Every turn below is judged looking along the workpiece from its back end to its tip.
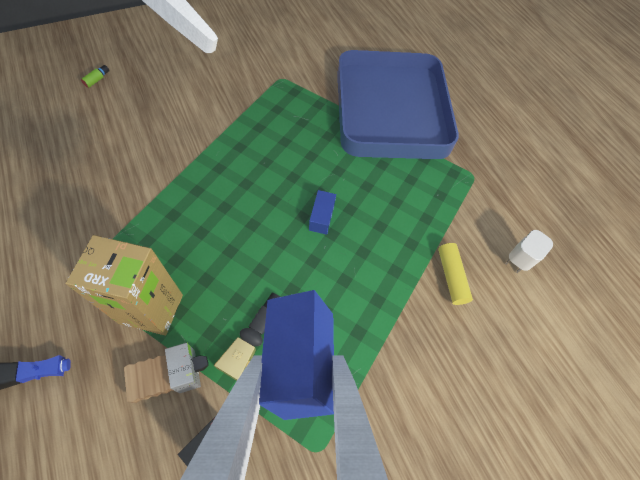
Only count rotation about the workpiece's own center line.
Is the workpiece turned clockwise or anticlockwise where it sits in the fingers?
Anticlockwise
